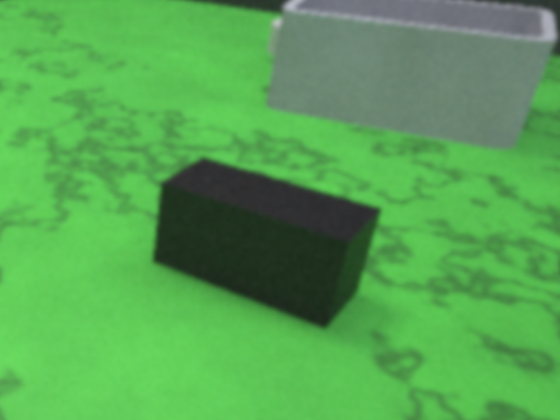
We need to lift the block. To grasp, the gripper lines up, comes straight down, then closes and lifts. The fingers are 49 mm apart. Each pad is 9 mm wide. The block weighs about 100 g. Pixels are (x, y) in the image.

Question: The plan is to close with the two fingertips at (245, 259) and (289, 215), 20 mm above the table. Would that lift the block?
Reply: Yes
